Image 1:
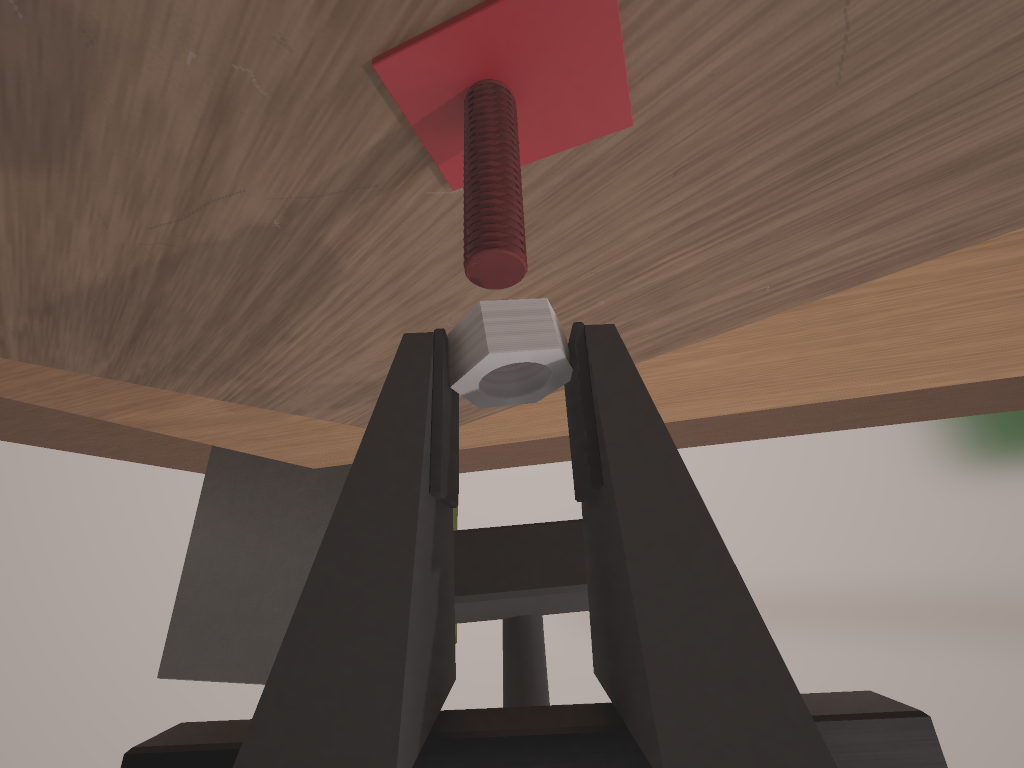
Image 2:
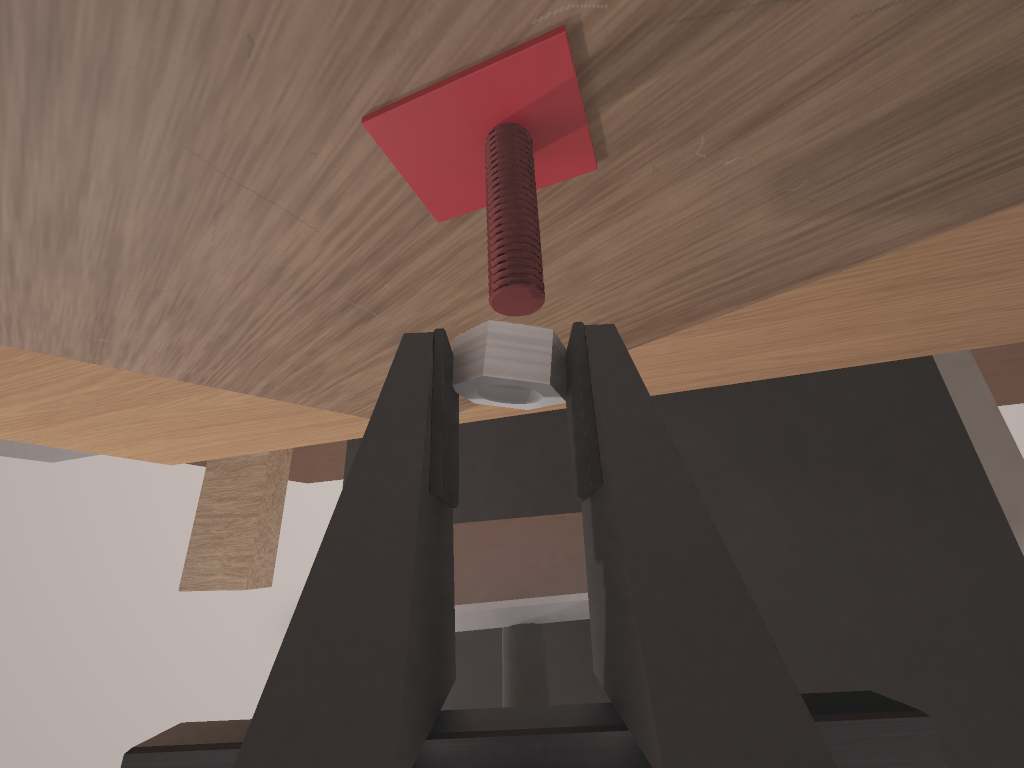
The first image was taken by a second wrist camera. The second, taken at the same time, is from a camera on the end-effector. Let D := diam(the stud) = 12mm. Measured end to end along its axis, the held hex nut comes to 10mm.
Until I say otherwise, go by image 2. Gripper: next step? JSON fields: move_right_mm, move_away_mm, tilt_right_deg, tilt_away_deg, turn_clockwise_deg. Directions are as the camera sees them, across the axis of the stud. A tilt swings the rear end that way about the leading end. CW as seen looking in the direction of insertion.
{"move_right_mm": 1.3, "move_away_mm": 3.1, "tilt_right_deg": 8, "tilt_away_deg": -4, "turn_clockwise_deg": 0}
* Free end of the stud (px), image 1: (495, 272)
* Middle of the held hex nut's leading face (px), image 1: (505, 332)
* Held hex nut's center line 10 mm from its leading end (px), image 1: (515, 380)
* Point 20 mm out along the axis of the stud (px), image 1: (499, 370)
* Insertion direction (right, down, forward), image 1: [-0.04, -0.92, 0.38]
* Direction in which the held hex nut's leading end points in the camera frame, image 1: [-0.17, -0.88, 0.45]
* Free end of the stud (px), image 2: (517, 303)
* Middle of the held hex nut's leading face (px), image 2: (512, 343)
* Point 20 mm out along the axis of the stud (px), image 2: (522, 393)
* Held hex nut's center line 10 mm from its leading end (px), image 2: (508, 393)
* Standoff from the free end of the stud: 11.0 mm
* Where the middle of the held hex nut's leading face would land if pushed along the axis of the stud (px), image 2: (510, 294)
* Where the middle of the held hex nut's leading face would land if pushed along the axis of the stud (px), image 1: (503, 282)
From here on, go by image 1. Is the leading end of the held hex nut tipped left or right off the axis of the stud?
Left
